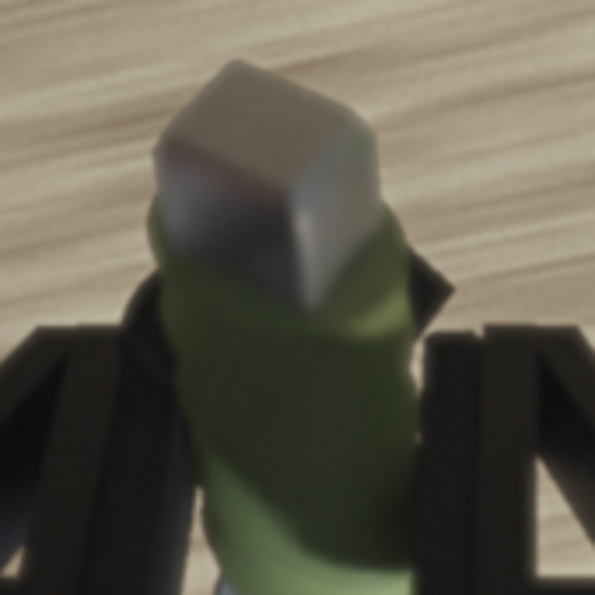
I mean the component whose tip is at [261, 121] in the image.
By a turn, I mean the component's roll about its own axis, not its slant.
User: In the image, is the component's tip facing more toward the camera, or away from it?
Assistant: toward
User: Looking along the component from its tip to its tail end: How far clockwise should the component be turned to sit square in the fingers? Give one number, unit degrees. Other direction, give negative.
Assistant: -30.2
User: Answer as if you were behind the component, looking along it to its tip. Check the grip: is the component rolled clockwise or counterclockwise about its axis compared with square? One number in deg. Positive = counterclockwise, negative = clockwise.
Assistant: 30.2
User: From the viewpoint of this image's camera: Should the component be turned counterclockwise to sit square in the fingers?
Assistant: yes
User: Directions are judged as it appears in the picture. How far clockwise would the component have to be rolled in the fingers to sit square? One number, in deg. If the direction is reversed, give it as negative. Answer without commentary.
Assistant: -30.2
